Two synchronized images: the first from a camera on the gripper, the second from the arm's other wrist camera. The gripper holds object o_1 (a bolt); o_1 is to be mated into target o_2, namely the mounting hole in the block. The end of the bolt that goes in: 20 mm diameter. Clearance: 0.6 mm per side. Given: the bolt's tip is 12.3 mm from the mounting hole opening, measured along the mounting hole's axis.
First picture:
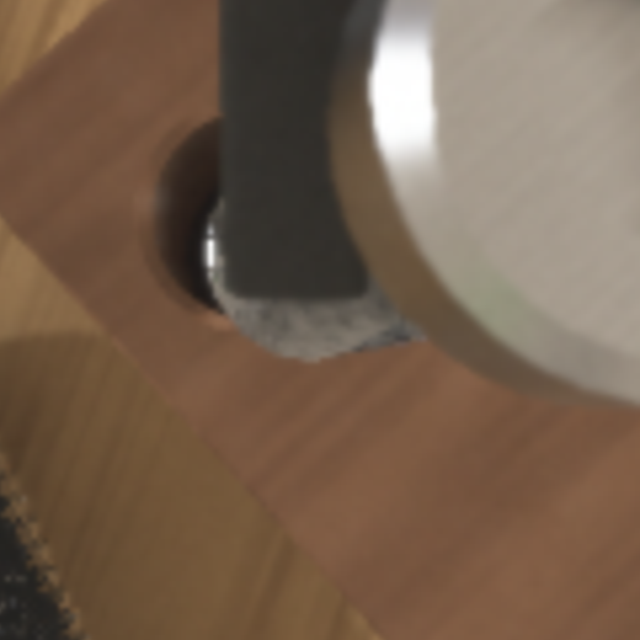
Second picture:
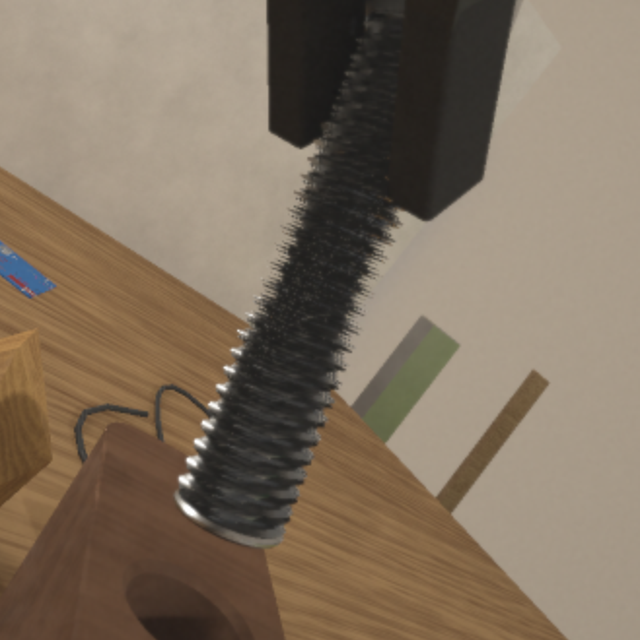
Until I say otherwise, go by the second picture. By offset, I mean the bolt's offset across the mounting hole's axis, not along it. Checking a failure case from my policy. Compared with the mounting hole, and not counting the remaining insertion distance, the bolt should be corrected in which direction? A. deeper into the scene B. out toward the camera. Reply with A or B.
B
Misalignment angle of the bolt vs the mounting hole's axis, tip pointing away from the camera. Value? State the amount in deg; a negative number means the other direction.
-3
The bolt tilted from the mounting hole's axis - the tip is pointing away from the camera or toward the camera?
Toward
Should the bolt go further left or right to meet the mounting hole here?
right
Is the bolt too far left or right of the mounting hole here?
left
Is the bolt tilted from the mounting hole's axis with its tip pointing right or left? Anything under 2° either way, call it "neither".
Right
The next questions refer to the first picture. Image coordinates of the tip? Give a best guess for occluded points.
[307, 255]
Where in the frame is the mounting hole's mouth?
[256, 213]
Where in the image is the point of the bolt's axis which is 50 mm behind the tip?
[434, 200]
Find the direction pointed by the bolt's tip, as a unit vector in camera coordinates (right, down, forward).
[-0.18, 0.10, 0.98]
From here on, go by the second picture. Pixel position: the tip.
[226, 520]
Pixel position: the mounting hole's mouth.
[190, 613]
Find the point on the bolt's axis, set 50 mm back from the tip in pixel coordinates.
[337, 236]
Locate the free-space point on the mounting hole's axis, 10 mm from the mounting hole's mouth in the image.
[224, 557]
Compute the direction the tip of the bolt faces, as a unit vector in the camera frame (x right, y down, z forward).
[-0.37, 0.92, -0.13]
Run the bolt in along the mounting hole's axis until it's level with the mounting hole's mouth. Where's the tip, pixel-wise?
[186, 585]
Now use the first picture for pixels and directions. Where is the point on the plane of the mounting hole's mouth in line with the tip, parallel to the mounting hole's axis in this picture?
[308, 262]
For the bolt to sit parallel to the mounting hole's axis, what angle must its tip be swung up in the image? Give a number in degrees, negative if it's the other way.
+1
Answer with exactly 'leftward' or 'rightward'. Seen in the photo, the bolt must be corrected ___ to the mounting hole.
leftward
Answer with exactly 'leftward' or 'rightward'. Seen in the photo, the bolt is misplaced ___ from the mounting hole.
rightward
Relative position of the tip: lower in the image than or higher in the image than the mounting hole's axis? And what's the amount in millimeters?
Lower, 4.9 mm
